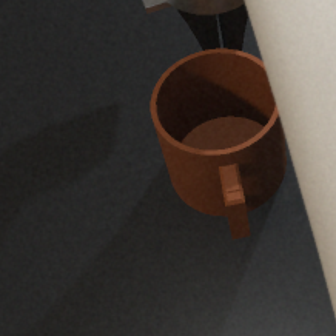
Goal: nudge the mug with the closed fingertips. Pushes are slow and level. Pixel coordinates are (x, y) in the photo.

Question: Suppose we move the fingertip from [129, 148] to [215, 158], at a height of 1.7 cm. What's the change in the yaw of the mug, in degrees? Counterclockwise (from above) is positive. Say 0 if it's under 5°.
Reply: 0
